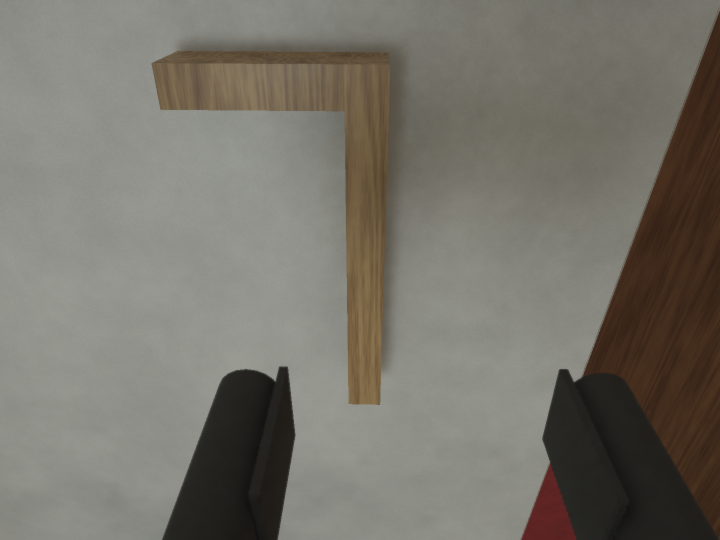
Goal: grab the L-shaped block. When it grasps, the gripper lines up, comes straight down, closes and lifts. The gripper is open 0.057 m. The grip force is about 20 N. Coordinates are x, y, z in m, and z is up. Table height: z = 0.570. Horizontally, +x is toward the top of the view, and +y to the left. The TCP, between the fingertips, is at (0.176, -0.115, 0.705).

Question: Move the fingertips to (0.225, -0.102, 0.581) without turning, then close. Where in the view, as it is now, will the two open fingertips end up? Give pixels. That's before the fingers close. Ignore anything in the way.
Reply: (296, 68) and (446, 66)

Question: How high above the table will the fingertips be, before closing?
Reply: 0.011 m

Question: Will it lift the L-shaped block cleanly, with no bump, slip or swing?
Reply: No
